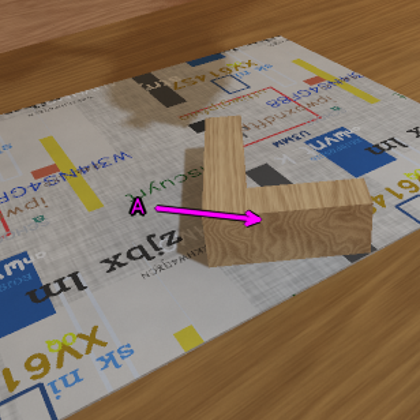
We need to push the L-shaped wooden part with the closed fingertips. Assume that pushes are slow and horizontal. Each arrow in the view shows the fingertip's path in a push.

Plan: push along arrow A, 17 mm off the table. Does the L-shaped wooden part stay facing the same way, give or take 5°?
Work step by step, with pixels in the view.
The push goes from [157, 208] to [258, 219].
In the view, it goes mostly right.
The center of mass is at [255, 196].
The push's line passes below the center of mass.
Pushing right, below the center of mass, turns it counterclockwise.
Answer: No.
